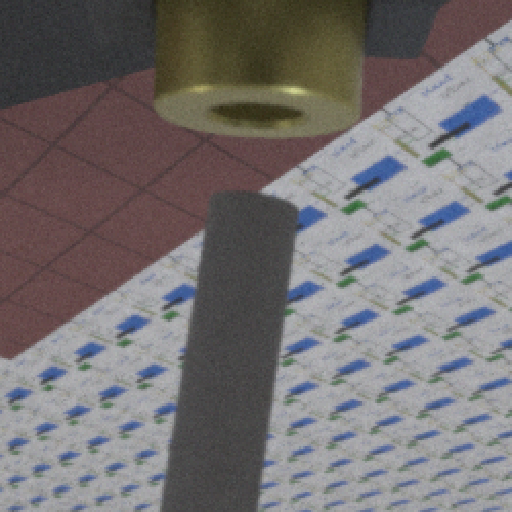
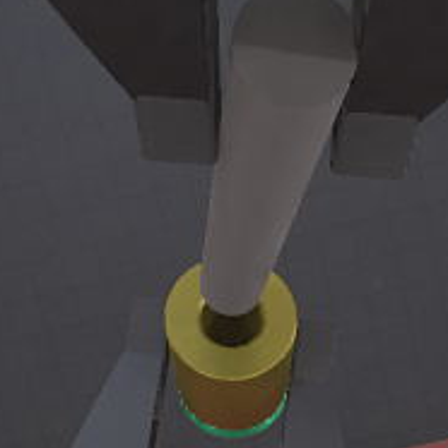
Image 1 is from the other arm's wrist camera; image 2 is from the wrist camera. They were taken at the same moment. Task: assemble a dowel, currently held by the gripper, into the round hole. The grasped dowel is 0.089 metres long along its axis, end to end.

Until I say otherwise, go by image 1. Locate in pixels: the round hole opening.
(256, 116)
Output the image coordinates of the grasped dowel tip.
(254, 205)
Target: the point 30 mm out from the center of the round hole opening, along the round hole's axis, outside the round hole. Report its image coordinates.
(247, 348)
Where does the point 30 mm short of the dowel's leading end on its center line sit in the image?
(220, 433)
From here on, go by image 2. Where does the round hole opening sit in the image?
(231, 316)
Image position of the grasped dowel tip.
(231, 284)
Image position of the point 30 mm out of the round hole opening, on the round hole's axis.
(229, 246)
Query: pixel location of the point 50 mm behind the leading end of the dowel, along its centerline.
(256, 191)
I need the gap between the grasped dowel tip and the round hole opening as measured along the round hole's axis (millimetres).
11.3 mm
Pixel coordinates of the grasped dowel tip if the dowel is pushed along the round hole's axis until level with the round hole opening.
(232, 308)
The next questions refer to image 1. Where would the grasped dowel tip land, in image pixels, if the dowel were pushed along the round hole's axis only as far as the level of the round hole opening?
(257, 119)
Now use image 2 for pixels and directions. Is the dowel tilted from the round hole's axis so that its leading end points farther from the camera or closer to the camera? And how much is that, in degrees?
farther, 11°
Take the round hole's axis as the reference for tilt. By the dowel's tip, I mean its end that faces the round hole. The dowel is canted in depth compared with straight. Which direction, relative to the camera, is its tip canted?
Away from the camera
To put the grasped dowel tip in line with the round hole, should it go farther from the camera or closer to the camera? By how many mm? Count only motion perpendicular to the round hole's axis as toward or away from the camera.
closer, 1.8 mm
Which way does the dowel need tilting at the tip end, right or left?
Right
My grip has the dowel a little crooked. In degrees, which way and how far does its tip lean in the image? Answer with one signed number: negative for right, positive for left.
4°
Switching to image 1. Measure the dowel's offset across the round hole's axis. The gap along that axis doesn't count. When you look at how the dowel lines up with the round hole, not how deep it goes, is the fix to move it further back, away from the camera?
No
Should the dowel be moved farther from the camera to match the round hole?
No
